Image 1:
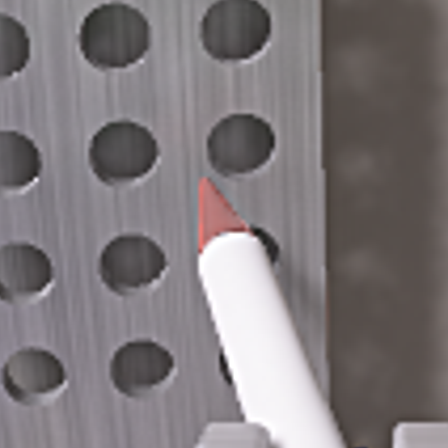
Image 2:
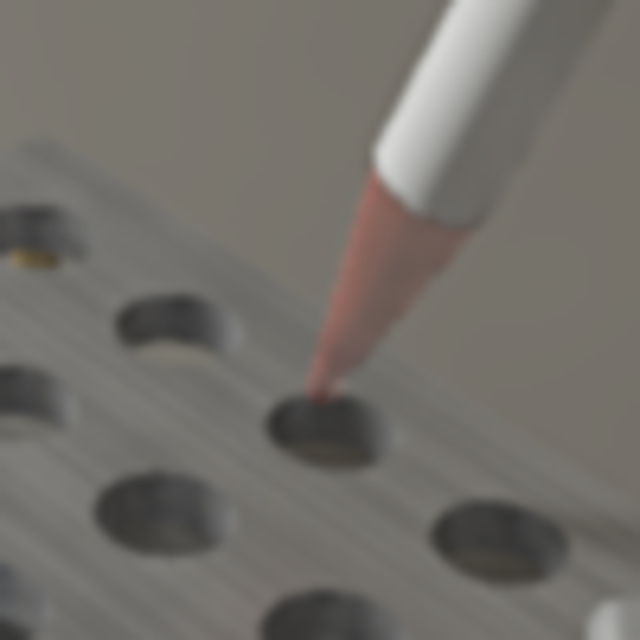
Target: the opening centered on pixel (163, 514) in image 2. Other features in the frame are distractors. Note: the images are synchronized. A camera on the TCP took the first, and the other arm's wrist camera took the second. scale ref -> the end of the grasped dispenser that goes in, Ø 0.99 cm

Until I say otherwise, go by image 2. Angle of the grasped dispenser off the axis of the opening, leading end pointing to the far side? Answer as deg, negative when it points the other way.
4
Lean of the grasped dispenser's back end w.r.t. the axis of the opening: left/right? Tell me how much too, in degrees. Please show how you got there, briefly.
Leading end at (317, 395)
30 mm back along its center line: (470, 118)
If it were straight, that would be at (357, 77)
The difference has a component of 115.9 px right
At about 12.9 px/mm, that's 115.9 / 12.9 = 9.0 mm
Its back end leans asin(9.0 / 30) = 17° that way, so its leading end points left
Answer: right, 17°
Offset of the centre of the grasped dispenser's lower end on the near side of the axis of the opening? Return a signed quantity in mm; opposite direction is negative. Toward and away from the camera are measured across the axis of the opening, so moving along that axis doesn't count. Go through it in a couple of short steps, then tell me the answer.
Image 2: leading end at (317, 395), opening at (163, 514)
Image 1: leading end at (204, 182), opening at (123, 154)
Let g be the gap along the axis, d the offset away from image 2's camera, and s the offset to the right in image 2
s ≈ 11.8 mm
In image 2 it looks 11.1 mm out along the axis: 0.8 g + 0.6 d - 0.02 s = 11.1
In image 1 it looks 1.0 mm out along the axis: 0.25 g - 0.85 d + 0.46 s = 1.0
Solving: g = 8.4 mm, d = 7.7 mm
Answer: -7.7
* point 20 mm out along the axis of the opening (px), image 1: (115, 186)
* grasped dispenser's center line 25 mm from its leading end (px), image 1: (234, 266)
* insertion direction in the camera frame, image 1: [-0.11, -0.45, 0.89]
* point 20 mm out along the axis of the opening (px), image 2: (181, 314)
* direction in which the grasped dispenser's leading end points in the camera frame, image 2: [-0.38, 0.67, 0.64]
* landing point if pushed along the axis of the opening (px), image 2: (306, 475)
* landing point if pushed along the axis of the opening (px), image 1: (204, 169)
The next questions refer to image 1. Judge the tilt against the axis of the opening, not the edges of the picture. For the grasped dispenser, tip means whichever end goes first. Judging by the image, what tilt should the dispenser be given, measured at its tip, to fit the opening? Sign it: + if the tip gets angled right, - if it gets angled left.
9°
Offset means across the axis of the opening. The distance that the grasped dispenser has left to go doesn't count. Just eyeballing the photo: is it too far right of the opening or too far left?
It's too far right.
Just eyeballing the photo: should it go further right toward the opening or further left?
It should go further left.
